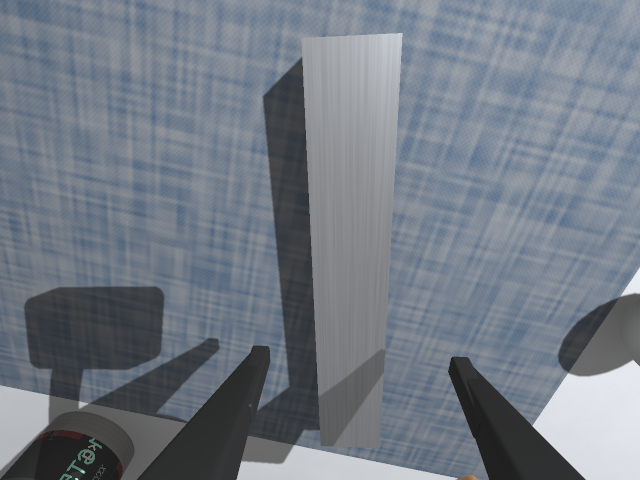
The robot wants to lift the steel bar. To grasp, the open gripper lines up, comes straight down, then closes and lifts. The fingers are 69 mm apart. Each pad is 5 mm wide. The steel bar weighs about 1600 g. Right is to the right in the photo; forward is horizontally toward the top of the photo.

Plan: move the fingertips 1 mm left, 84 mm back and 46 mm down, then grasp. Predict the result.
It swings in the fingers, since they grip too far from its center of mass.

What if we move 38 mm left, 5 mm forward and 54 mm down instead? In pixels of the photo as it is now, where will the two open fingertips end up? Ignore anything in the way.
(220, 274) and (348, 279)

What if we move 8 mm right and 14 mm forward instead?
(289, 324) and (478, 334)

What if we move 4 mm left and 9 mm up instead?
(254, 370) and (444, 382)

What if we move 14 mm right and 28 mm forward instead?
(303, 294) and (501, 303)
